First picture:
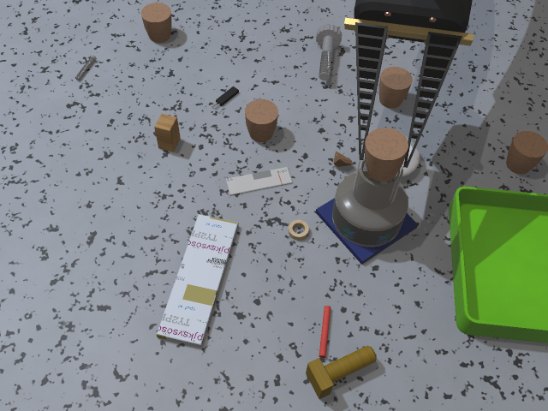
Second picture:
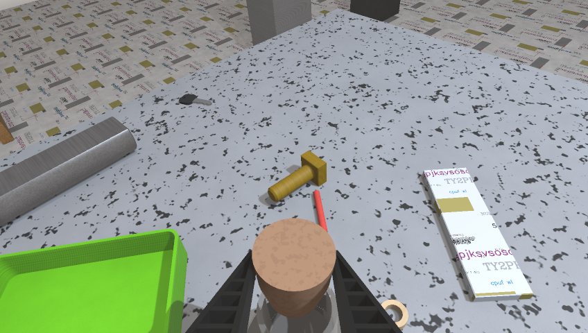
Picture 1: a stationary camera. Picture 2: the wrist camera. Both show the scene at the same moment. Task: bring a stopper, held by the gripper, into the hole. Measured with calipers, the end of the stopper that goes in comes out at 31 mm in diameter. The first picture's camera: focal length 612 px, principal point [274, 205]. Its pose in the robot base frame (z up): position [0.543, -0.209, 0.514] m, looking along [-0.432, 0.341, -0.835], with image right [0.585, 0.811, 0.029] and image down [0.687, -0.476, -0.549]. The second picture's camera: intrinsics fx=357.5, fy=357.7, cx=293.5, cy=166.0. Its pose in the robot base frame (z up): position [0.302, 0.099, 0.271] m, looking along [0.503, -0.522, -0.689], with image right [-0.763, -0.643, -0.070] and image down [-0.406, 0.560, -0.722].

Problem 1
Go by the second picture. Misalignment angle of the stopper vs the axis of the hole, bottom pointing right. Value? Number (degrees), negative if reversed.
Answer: -4
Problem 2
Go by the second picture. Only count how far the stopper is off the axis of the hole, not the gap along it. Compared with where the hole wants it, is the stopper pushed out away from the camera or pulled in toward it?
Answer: Pushed out
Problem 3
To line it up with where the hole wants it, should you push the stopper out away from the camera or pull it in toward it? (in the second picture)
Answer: Pull in
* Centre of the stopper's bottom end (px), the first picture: [382, 169]
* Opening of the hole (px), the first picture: [380, 168]
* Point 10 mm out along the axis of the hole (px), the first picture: [382, 161]
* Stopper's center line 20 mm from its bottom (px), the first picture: [384, 154]
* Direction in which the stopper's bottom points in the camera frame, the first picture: [0.04, 0.57, 0.82]
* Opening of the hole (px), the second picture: [296, 307]
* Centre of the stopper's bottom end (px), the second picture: [293, 291]
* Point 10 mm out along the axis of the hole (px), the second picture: [295, 297]
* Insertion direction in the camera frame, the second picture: [0.07, 0.72, 0.69]
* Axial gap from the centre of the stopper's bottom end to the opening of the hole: 5.3 mm
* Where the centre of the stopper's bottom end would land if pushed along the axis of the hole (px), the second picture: [294, 296]
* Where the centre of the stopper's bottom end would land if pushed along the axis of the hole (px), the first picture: [381, 173]
